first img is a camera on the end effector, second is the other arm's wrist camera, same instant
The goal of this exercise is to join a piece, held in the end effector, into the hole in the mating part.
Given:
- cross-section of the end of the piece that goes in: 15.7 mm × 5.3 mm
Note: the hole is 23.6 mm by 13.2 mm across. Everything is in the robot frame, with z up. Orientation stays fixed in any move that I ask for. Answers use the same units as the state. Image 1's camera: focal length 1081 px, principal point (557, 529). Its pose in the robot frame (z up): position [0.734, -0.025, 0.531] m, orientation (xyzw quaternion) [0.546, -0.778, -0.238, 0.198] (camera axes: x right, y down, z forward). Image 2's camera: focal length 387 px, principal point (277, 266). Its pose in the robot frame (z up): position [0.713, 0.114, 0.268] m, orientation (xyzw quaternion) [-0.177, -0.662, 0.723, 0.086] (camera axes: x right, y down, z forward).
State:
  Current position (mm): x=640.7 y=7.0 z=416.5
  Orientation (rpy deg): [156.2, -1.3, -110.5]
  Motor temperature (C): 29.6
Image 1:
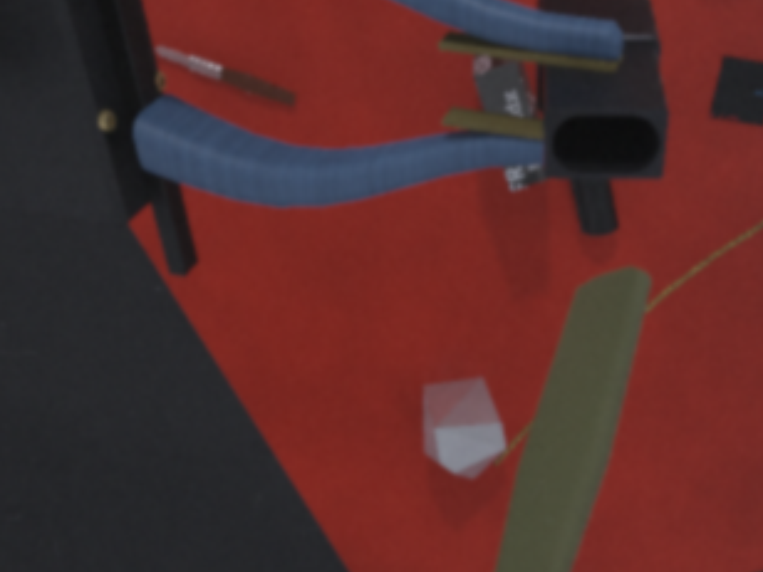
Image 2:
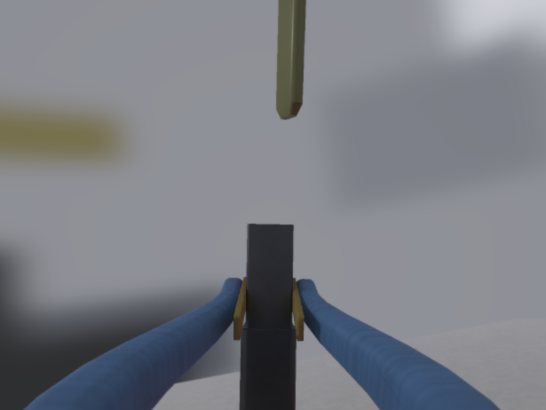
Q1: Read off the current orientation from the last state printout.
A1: [156.2, -1.3, -110.5]

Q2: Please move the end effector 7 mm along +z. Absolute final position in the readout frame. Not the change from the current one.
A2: x=640.7 y=7.0 z=423.5
